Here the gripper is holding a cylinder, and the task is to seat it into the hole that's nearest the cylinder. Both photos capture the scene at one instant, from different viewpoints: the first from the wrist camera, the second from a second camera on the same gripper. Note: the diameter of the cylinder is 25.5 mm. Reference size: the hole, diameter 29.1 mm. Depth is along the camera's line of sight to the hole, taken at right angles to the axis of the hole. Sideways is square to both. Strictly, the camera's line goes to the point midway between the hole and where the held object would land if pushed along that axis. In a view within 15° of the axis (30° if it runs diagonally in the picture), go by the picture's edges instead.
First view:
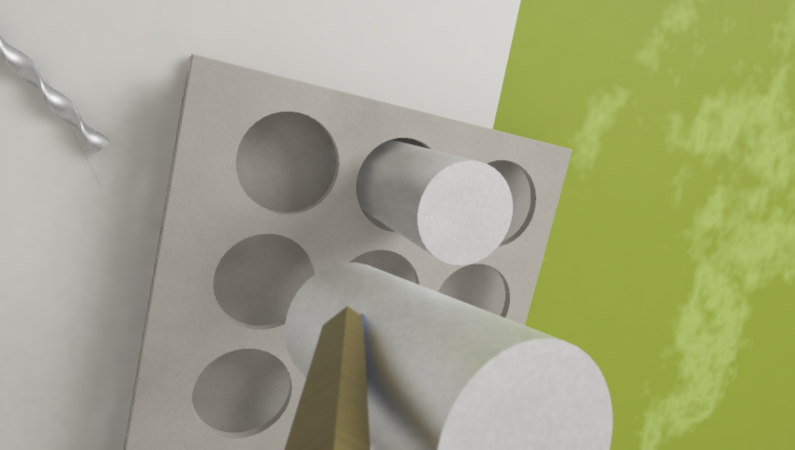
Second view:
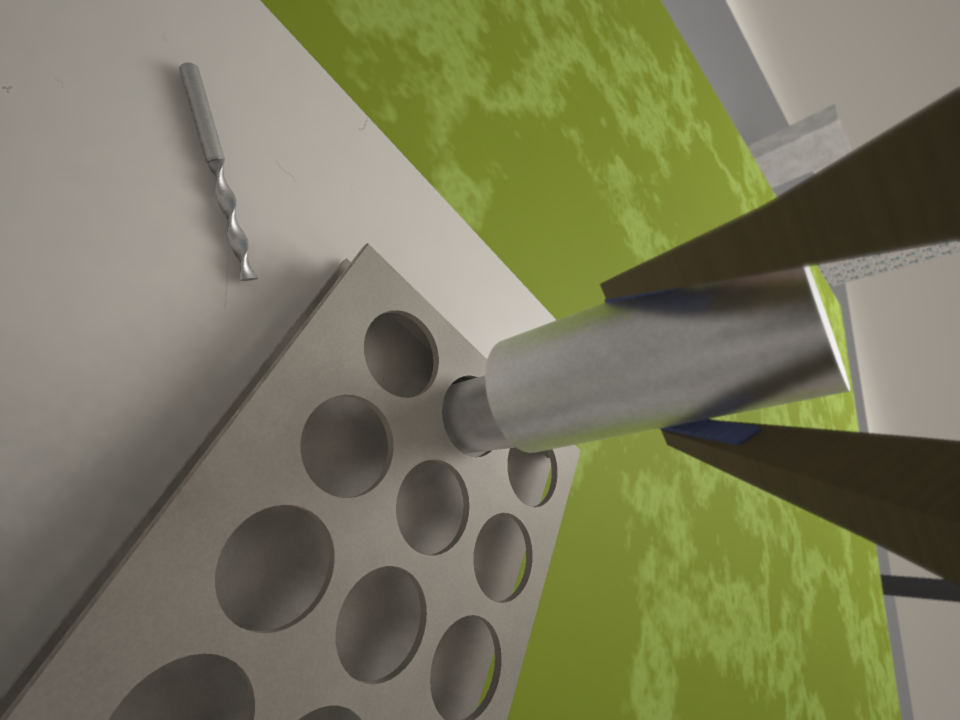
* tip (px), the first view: (346, 325)
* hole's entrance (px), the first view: (265, 282)
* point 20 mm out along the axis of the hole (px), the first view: (277, 306)
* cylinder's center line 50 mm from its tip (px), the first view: (497, 425)
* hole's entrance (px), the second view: (350, 445)
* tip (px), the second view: (522, 394)
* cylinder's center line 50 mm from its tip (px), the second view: (775, 323)
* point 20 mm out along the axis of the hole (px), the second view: (388, 438)
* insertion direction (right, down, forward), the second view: [-0.68, 0.21, 0.70]
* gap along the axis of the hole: 57 mm
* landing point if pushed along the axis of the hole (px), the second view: (381, 425)
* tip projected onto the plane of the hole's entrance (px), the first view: (291, 250)
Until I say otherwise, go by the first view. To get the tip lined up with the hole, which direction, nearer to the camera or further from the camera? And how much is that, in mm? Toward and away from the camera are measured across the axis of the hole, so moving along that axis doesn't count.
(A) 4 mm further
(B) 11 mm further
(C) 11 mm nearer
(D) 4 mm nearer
A
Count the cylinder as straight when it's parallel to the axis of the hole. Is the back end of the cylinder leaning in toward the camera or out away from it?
toward
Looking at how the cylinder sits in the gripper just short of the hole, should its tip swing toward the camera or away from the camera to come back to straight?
Its tip should swing 4° toward the camera.
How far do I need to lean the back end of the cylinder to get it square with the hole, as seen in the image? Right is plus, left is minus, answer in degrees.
-8°
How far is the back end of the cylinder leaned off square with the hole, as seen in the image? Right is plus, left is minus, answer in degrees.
8°
